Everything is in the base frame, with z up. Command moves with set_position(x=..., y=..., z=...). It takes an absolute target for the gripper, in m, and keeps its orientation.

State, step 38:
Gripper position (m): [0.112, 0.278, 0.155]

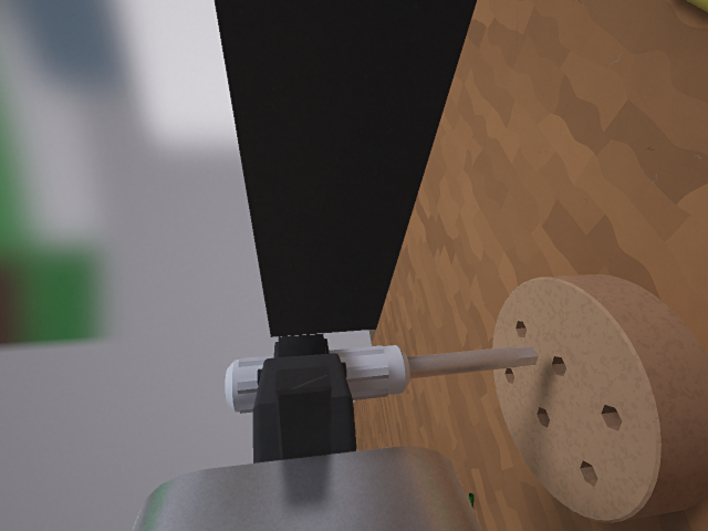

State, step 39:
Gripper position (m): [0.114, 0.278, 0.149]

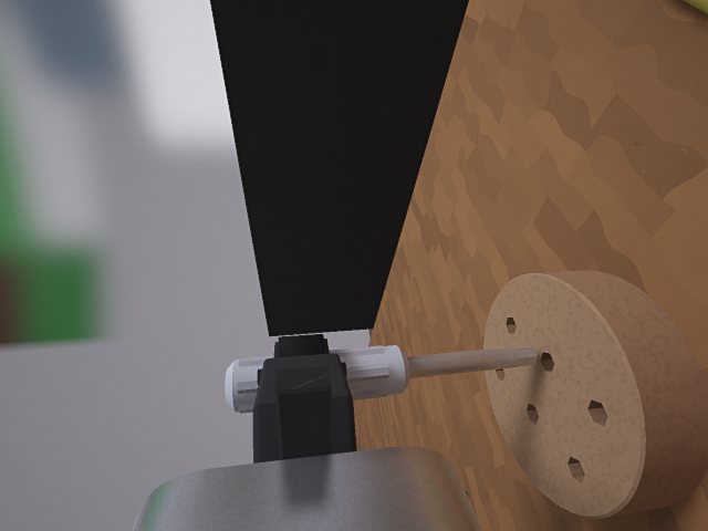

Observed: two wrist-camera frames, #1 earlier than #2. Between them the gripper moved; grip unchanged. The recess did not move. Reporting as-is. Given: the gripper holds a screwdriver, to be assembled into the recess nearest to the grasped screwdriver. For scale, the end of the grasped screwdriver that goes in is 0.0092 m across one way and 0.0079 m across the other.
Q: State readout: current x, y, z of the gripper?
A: [0.114, 0.278, 0.149]

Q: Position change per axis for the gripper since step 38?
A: [0.002, 0.000, -0.006]
